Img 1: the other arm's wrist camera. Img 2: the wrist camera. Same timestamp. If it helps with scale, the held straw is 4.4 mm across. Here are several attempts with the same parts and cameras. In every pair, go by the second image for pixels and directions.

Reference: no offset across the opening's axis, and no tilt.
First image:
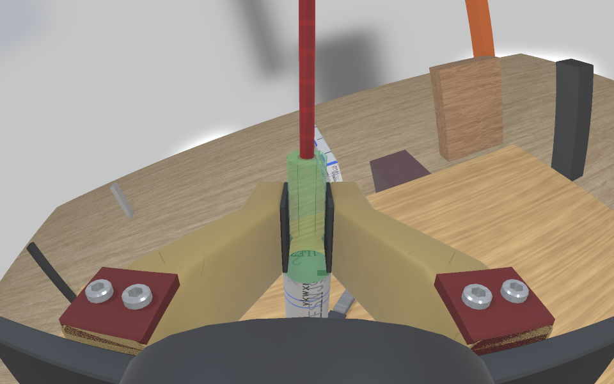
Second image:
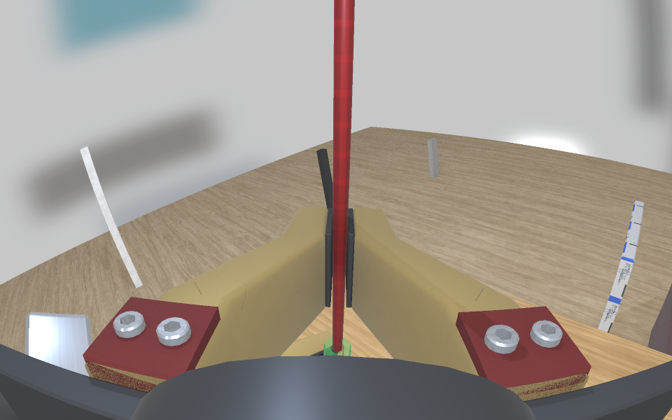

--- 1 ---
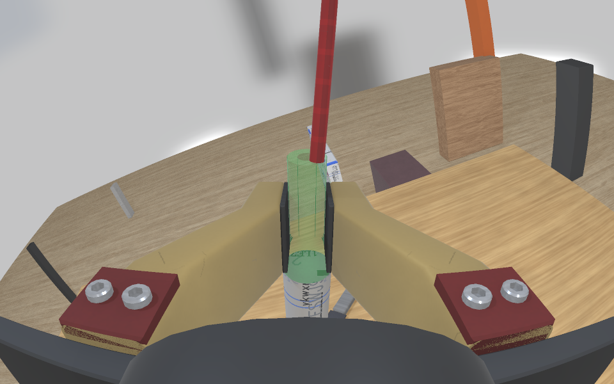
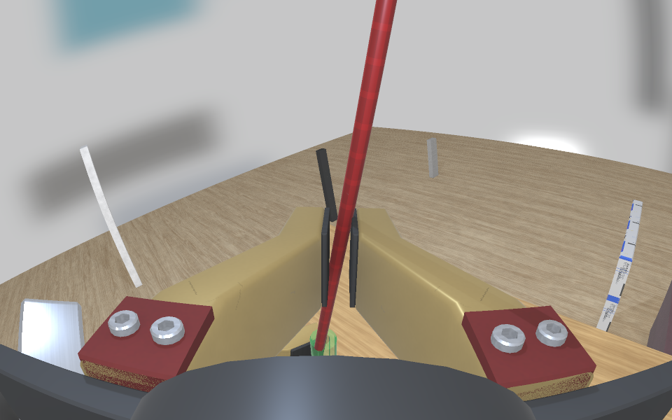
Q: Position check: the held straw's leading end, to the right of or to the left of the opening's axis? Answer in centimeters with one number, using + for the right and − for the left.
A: -0.20
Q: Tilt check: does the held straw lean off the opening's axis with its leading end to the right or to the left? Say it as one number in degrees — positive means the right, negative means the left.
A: -7
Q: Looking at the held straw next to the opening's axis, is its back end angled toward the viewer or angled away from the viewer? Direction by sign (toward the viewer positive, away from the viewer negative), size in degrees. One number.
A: 1

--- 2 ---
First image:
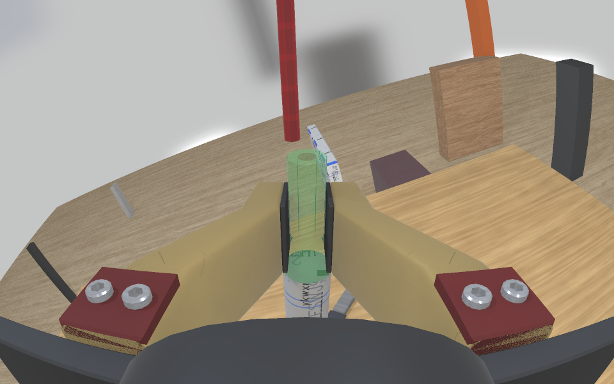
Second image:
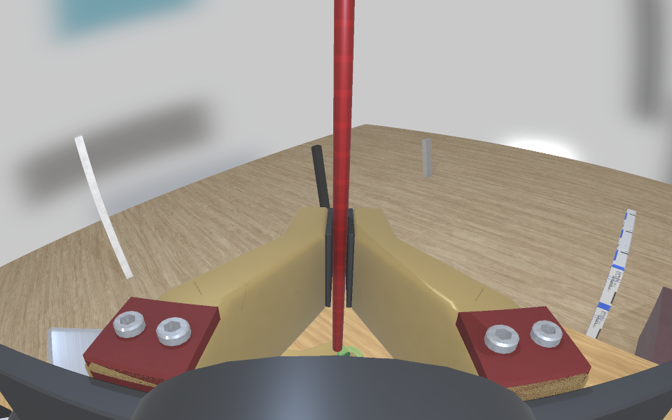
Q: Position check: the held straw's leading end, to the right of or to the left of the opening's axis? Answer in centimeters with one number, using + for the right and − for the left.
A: -0.63
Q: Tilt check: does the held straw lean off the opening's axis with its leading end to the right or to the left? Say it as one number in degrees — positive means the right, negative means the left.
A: 2
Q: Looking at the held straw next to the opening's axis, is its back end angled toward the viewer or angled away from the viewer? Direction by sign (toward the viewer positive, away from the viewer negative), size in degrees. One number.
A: 0

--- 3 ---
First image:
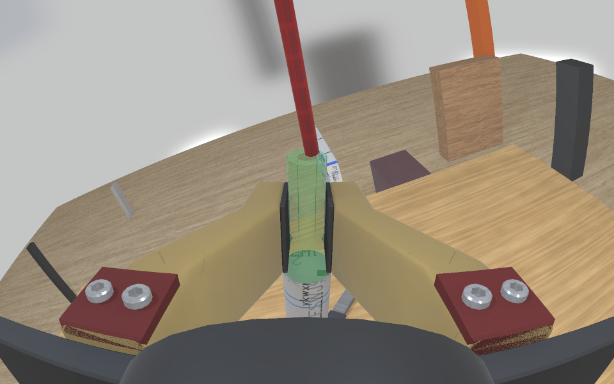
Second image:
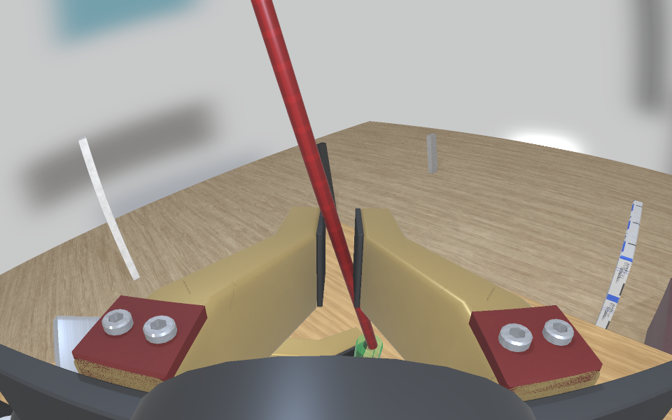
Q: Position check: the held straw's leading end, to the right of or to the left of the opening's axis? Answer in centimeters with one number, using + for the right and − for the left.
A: 0.15
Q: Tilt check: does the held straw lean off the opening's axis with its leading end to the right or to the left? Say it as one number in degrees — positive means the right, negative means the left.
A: 15

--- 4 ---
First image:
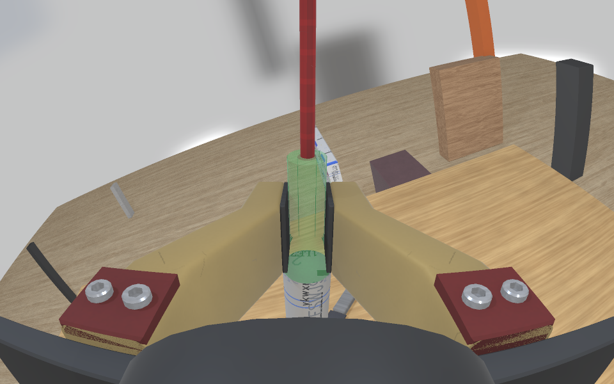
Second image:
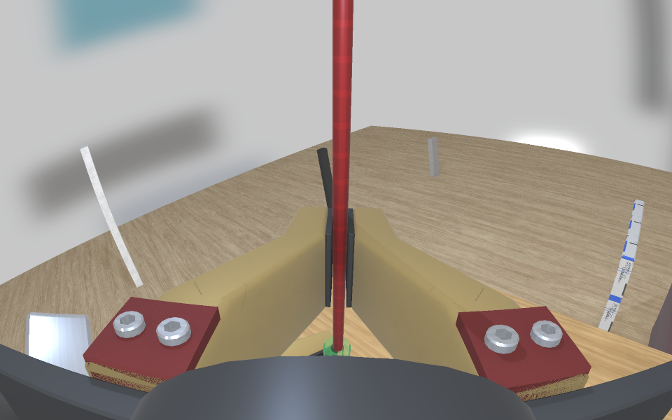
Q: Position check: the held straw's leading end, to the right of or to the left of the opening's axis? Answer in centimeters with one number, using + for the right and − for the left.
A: 0.04
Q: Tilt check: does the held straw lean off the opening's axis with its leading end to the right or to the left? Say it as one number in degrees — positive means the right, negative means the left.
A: 0
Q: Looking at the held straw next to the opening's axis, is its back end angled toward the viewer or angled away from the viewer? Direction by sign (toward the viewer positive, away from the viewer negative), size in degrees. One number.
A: 0

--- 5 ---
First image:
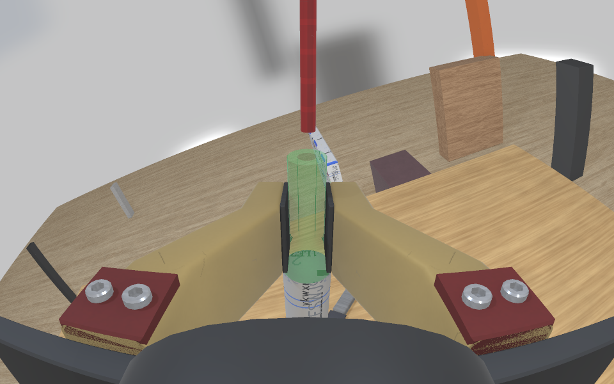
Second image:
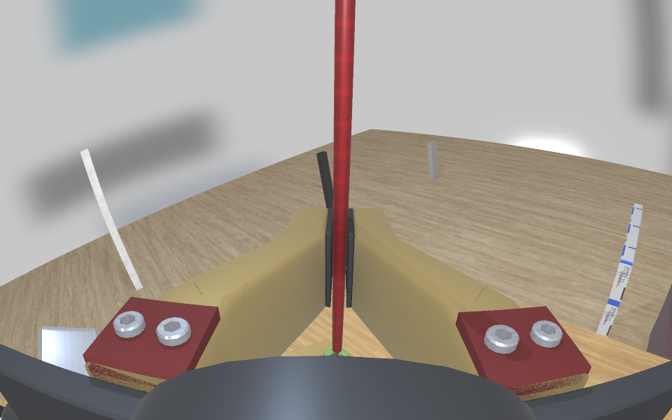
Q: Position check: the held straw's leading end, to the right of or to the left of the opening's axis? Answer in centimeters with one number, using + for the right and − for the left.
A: 0.02
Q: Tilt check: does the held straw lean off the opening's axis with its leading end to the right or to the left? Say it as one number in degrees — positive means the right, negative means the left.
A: 0
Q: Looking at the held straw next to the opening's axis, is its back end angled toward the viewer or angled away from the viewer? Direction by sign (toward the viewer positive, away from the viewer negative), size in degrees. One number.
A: 0
